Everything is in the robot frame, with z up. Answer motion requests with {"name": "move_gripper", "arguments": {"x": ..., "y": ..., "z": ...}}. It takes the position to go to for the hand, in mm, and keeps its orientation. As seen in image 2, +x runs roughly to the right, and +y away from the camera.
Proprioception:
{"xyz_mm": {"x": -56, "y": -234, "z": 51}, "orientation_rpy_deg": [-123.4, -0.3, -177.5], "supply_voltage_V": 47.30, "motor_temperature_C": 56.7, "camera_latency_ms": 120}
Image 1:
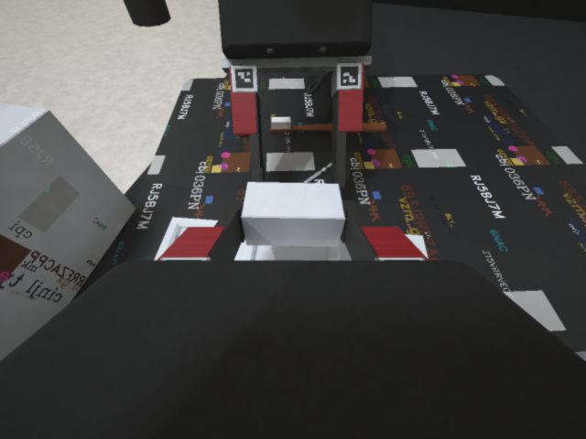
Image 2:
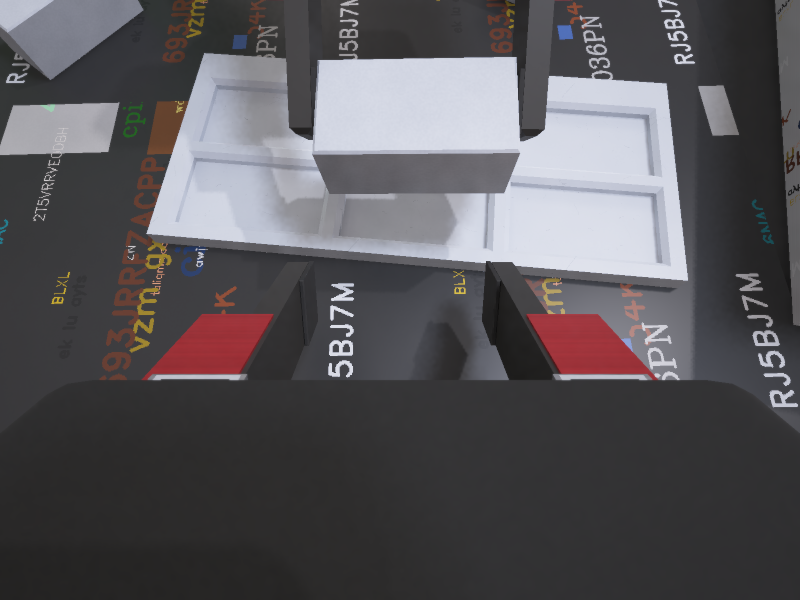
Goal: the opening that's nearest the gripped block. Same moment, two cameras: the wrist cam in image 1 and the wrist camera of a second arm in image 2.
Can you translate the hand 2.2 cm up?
{"name": "move_gripper", "arguments": {"x": -56, "y": -234, "z": 73}}
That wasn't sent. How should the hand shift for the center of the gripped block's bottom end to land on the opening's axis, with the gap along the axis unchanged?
{"name": "move_gripper", "arguments": {"x": -56, "y": -234, "z": 51}}
